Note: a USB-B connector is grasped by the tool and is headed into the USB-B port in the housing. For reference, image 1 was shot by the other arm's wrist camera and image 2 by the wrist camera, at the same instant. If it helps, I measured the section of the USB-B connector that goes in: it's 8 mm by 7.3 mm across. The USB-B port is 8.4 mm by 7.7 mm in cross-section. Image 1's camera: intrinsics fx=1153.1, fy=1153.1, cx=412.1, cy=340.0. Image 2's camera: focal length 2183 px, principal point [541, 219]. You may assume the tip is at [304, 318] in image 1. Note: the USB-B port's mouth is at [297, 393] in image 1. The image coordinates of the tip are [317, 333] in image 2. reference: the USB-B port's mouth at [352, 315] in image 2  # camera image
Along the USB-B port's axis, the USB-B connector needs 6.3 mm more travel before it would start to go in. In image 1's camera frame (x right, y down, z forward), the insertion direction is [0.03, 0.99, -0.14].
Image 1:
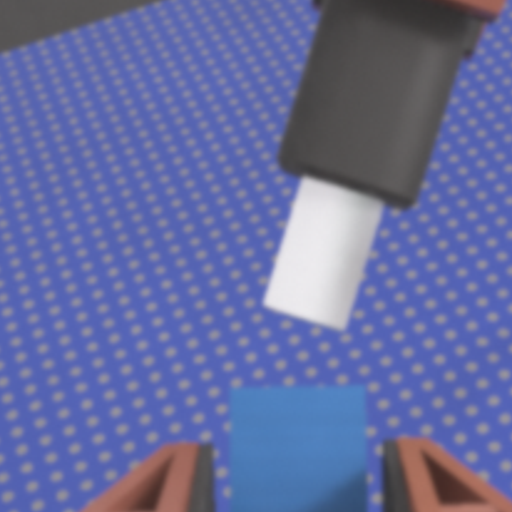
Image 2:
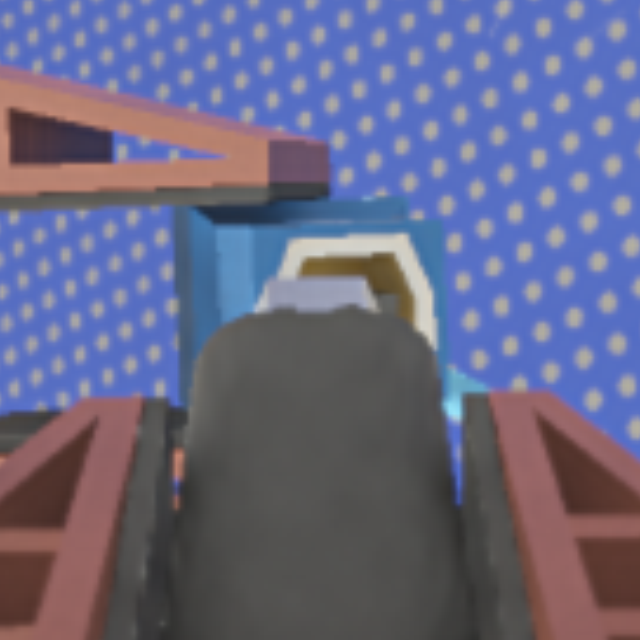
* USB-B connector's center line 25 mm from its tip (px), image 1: [388, 47]
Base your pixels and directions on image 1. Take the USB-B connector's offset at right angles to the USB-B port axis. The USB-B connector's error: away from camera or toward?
Toward the camera.
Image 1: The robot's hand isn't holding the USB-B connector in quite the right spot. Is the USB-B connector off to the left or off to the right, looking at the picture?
It's off to the right.
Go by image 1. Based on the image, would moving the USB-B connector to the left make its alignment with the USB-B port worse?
No
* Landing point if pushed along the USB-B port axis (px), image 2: [296, 328]
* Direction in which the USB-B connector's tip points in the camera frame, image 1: [-0.30, 0.95, 0.04]
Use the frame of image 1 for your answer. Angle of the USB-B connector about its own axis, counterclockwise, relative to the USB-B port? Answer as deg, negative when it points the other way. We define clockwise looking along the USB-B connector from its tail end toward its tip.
0
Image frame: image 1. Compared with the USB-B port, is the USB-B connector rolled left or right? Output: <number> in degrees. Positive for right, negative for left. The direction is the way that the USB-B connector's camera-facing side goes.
0
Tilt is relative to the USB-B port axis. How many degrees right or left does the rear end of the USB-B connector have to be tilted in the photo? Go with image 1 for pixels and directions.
18° left.
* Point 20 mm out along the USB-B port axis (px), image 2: [434, 332]
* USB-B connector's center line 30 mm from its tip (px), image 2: [319, 570]
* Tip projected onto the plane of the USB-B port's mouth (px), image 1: [305, 389]
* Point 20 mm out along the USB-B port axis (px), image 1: [295, 180]
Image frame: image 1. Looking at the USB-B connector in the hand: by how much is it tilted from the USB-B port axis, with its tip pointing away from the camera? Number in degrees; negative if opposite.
12
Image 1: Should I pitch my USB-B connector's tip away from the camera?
No.
